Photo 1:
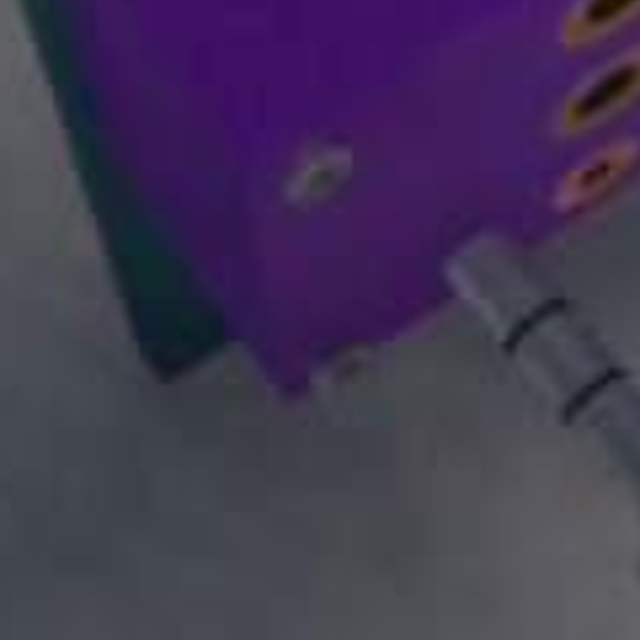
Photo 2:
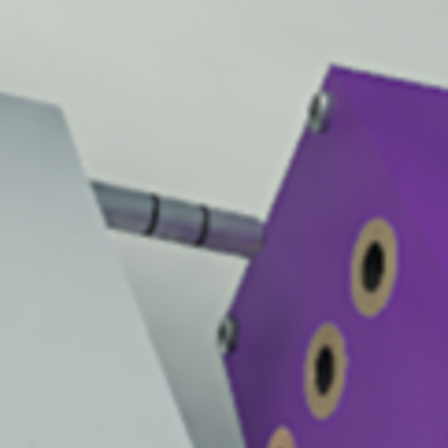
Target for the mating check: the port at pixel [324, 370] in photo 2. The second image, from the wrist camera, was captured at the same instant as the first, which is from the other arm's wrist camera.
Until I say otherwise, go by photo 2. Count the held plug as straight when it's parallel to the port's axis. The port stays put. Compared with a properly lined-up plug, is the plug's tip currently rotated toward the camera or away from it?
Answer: The tip is rotated 3° away from the camera.
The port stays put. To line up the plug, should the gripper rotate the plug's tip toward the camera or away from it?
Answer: Rotate the tip 3° toward the camera.
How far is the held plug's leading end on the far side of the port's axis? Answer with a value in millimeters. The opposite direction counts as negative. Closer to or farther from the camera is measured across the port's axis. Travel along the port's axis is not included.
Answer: 12
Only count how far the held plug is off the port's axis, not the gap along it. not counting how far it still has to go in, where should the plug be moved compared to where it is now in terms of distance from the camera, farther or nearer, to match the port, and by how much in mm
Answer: nearer, 12 mm
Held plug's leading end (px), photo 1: (468,244)
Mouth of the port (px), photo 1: (606,90)
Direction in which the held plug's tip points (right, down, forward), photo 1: [-0.60, -0.71, 0.37]
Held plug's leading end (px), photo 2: (259,239)
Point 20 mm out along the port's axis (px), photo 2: (179,342)
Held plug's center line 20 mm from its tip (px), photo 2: (128,210)
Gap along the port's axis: 7 mm
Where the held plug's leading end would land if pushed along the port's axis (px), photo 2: (302,248)
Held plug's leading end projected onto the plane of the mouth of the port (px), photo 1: (422,183)
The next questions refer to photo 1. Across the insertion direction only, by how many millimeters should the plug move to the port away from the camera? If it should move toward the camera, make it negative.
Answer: +10 mm
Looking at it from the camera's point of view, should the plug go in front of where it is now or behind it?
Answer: behind
